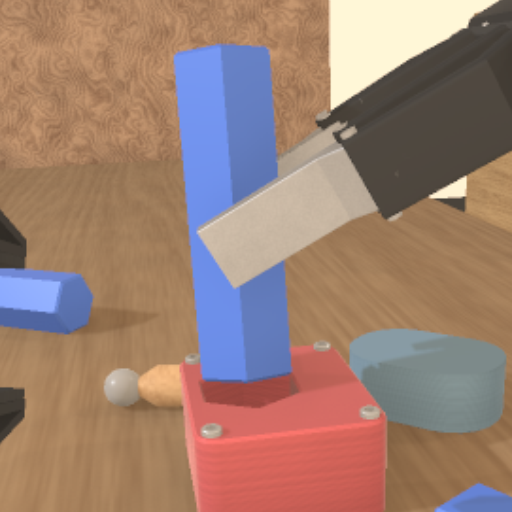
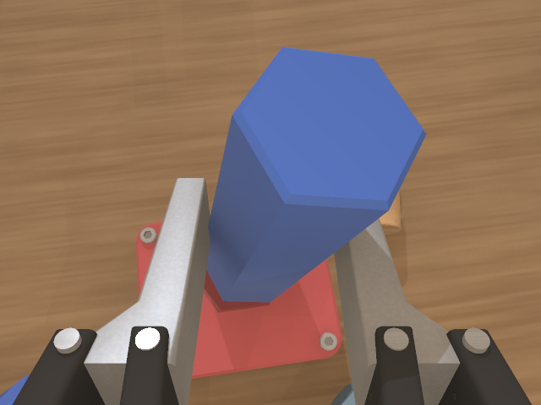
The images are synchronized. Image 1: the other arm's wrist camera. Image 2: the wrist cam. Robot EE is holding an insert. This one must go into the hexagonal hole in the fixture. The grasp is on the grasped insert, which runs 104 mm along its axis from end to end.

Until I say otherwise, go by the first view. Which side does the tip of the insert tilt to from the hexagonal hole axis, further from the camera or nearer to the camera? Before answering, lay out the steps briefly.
If it were straight, the insert would be seen about 68° from end-on
It's seen about 79° from end-on
Its tail end leans 79 - 68 = 11° further from the camera, so its tip points nearer to the camera
So: Nearer

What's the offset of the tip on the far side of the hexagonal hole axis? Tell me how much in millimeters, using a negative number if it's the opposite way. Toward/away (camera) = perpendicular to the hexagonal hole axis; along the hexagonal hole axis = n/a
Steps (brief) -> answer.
Tip at (247, 373), hexagonal hole at (249, 385)
Gap along the axis ≈ 3.1 mm
Pushed straight in, it lands at (247, 382)
Its miss has a component of 3.8 px further from the camera
Scale that way ≈ 1.13 px/mm
Offset = 3.8 / 1.13 = 3.4 mm
So: 3.4

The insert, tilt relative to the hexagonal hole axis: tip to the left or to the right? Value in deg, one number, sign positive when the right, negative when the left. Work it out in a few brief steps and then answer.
Tip at (247, 373)
50 mm back along its center line: (235, 225)
If it were straight, that would be at (239, 228)
The difference has a component of 3.7 px to the left
At about 3.08 px/mm, that's 3.7 / 3.08 = 1.2 mm
Its tail end leans asin(1.2 / 50) = 1° that way, so its tip points to the right
So: 1

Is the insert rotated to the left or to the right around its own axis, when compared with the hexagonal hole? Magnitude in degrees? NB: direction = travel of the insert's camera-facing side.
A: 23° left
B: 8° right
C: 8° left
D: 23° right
C
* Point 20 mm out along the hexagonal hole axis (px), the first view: (246, 329)
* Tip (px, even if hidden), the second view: (246, 262)
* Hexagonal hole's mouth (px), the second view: (238, 265)
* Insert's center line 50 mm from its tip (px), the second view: (272, 221)
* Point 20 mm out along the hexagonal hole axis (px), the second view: (234, 253)
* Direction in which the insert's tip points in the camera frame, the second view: [-0.19, 0.34, 0.92]
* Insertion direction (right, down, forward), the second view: [0.00, 0.33, 0.95]
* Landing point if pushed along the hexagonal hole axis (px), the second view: (247, 263)

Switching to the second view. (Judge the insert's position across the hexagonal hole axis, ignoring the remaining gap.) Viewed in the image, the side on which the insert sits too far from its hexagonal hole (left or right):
Right

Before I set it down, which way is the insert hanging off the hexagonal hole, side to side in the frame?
Right
